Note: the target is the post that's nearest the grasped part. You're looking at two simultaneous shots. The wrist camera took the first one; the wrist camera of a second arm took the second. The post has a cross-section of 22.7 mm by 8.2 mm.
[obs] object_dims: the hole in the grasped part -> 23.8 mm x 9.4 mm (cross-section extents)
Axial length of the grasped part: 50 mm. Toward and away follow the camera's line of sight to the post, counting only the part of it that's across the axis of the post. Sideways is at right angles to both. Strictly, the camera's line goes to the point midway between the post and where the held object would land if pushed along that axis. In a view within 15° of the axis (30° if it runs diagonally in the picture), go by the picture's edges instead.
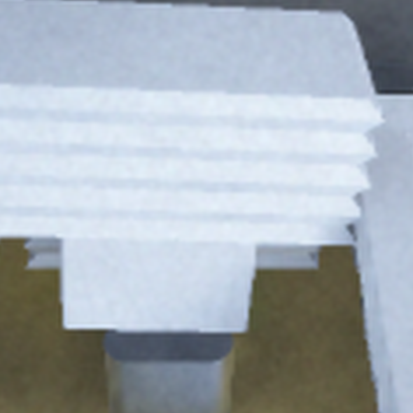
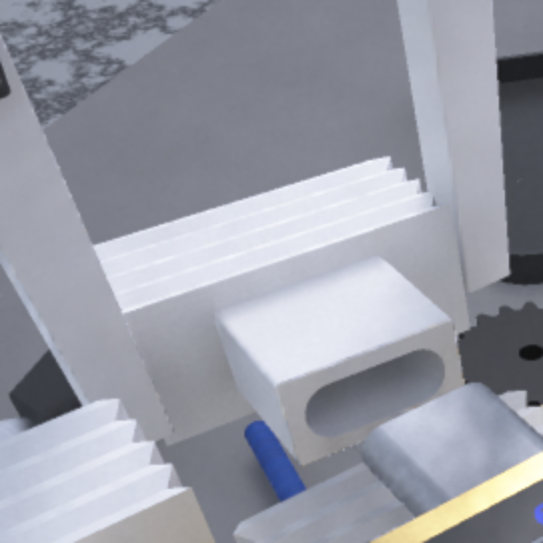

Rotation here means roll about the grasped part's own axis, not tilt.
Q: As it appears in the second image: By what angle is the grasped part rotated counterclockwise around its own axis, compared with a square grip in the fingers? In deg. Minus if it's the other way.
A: -2
